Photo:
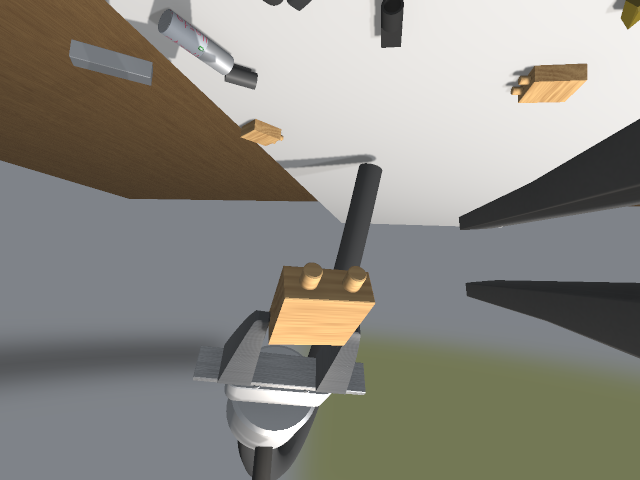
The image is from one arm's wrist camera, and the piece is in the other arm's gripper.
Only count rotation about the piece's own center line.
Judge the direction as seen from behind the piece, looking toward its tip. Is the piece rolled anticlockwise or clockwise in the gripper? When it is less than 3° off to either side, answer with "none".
Clockwise
